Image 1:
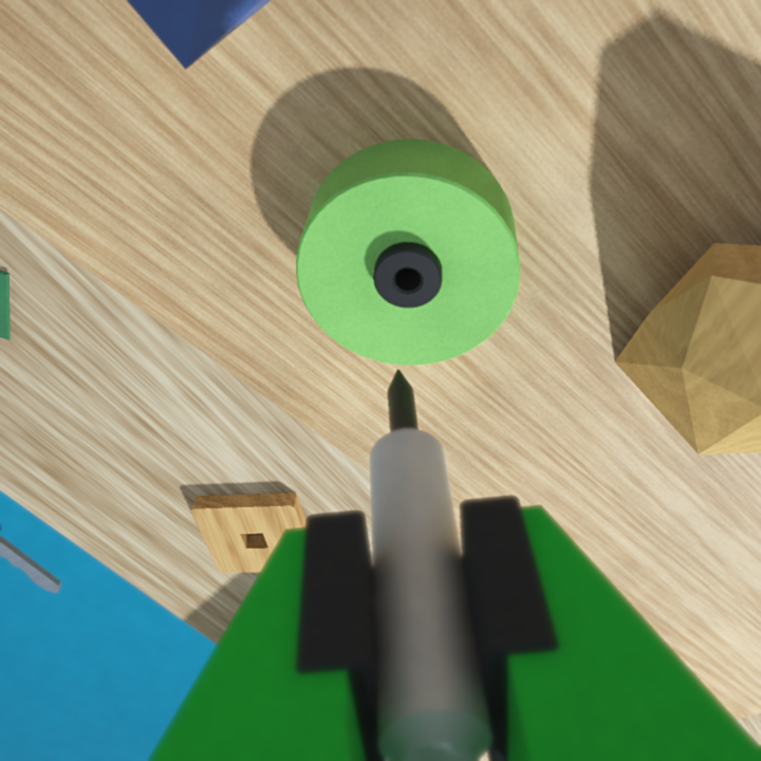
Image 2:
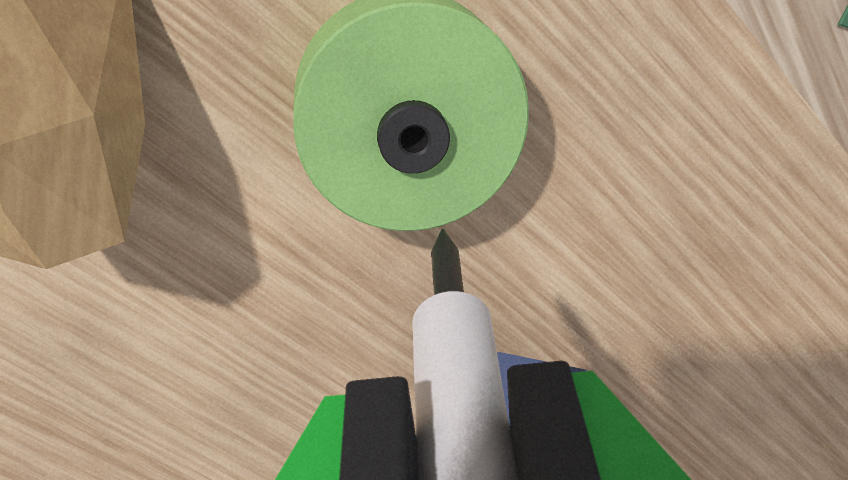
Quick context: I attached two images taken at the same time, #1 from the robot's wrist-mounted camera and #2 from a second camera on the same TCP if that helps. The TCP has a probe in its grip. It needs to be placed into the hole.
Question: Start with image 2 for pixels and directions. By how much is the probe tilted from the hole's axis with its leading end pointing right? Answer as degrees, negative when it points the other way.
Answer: 8
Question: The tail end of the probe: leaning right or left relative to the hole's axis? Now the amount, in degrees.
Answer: Left, 8 deg
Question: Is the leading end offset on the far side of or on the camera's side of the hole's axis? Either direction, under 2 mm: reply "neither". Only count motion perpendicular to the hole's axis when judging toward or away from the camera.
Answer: Far side
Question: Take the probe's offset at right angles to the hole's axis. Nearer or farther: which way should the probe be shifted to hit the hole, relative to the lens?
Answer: Nearer
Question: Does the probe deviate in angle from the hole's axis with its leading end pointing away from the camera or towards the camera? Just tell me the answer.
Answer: Towards
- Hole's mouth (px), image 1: [407, 280]
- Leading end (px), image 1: [398, 370]
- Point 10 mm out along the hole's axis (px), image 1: [405, 308]
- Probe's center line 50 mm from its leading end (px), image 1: [422, 610]
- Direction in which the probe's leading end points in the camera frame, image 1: [-0.03, -0.55, 0.83]
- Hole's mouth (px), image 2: [414, 140]
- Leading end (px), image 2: [442, 230]
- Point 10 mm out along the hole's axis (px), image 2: [421, 158]
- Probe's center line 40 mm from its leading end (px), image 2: [460, 413]
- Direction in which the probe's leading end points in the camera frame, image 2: [-0.03, -0.55, 0.83]
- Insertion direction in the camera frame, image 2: [-0.14, -0.45, 0.88]
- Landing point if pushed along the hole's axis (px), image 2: [415, 157]
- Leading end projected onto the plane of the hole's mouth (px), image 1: [407, 266]
